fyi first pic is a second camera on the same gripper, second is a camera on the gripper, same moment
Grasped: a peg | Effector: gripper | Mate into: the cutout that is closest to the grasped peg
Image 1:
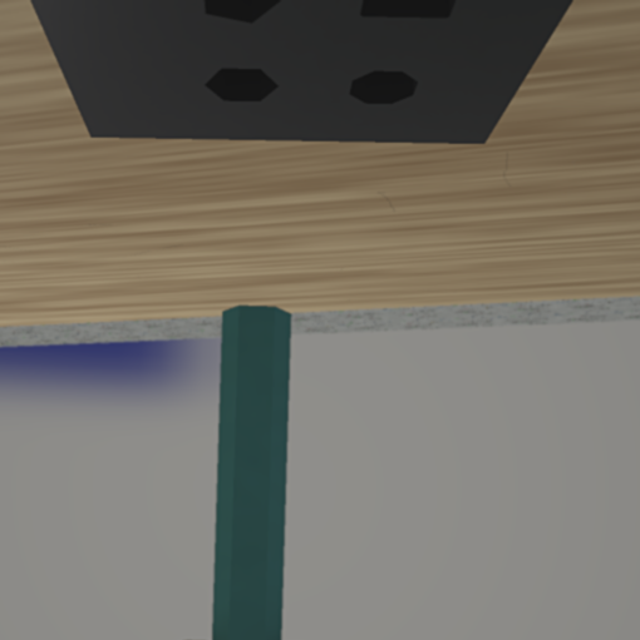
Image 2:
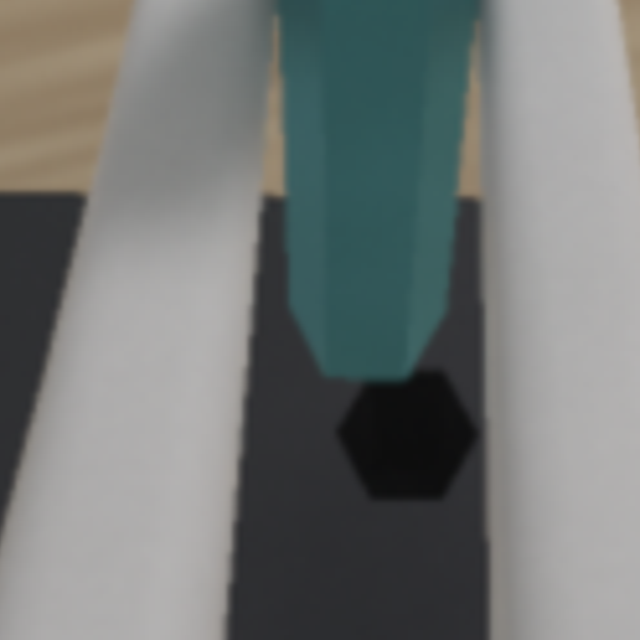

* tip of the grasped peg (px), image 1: [256, 312]
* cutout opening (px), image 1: [241, 85]
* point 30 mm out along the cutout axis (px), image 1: [238, 297]
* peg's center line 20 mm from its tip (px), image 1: [252, 457]
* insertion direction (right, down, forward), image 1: [0.01, -1.00, 0.03]
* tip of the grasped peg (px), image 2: [367, 309]
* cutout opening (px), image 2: [407, 433]
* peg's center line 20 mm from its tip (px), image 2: [371, 189]
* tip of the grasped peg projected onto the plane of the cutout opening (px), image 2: [371, 452]
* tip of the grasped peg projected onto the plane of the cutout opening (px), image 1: [259, 80]

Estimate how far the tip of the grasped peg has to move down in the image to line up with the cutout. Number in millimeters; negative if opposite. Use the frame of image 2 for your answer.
-1.3

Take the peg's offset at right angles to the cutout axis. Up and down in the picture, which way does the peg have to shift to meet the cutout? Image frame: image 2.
Up

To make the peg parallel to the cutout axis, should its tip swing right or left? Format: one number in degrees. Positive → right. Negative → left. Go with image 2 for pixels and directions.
1
